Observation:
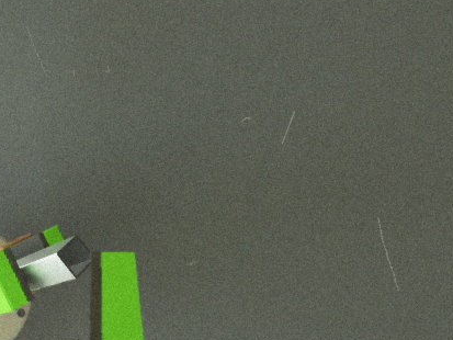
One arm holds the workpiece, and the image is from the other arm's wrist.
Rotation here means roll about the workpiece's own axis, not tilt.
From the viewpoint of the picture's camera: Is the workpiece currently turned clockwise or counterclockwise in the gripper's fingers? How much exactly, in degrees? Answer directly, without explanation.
15° counterclockwise
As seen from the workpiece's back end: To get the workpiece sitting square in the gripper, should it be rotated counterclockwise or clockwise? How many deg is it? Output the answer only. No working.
15° counterclockwise
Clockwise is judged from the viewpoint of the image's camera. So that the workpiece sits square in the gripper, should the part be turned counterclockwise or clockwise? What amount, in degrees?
15° clockwise
